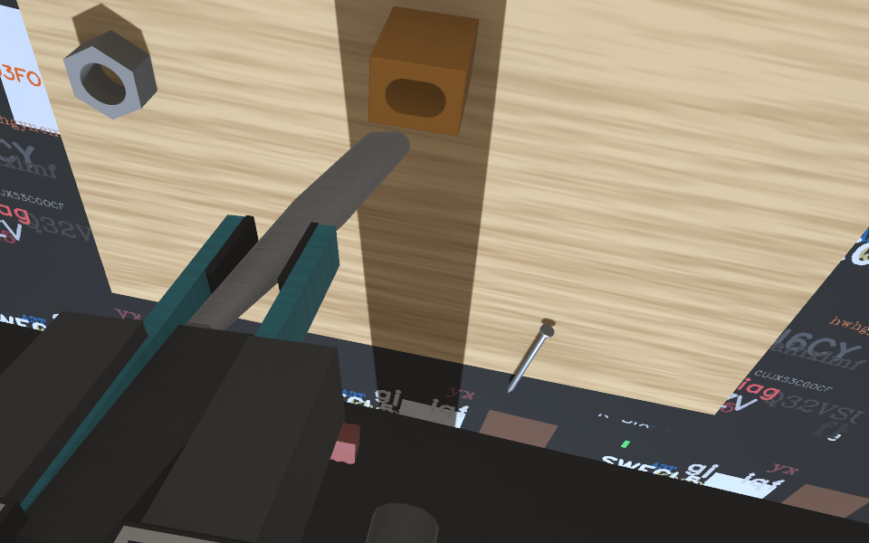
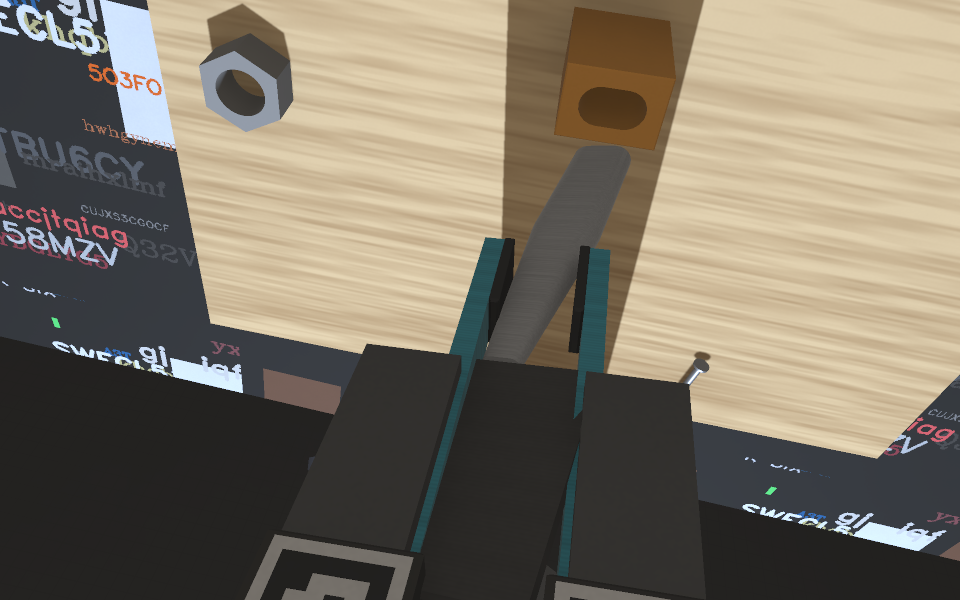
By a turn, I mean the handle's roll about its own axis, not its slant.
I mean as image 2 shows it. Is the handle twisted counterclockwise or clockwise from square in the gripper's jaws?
counterclockwise
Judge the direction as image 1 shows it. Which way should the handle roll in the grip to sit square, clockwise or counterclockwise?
clockwise
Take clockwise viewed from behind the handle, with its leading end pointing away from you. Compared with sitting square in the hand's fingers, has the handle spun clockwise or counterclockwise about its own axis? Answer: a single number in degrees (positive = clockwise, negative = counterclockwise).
-8
